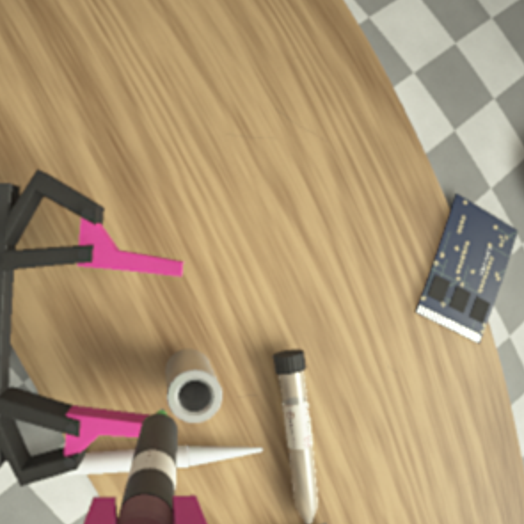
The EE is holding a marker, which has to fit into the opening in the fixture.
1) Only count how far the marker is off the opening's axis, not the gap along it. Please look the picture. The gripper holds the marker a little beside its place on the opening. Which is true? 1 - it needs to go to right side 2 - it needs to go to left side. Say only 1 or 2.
1
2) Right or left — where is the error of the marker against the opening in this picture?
Left
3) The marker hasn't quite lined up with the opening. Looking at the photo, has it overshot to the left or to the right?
It has overshot to the left.
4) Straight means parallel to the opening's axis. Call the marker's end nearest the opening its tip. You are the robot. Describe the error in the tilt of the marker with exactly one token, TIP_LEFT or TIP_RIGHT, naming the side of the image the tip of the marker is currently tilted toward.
TIP_RIGHT
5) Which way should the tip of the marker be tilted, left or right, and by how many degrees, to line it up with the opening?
Left, 3 degrees
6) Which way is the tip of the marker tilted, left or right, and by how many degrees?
Right, 3 degrees
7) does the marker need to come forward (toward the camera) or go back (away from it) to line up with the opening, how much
forward, 1.4 mm
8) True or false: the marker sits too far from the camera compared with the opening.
True
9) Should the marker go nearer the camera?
Yes
